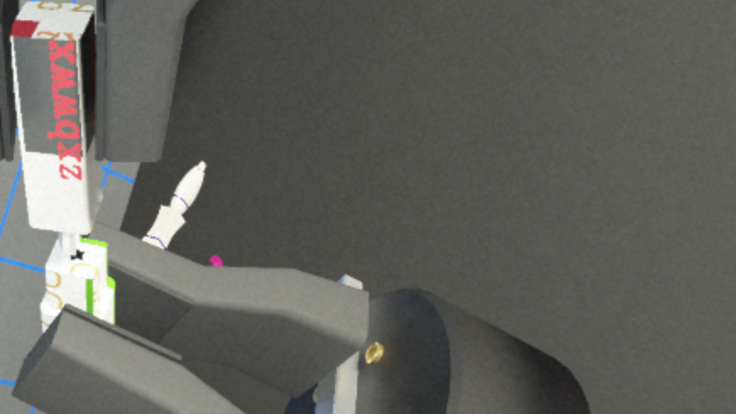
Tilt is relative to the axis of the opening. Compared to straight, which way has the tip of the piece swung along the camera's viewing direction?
Toward the camera

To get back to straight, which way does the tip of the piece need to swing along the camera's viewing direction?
Away from the camera

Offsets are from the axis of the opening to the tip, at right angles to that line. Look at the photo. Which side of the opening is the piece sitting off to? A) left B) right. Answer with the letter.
A

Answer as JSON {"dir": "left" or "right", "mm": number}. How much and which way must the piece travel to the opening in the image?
{"dir": "right", "mm": 1.2}
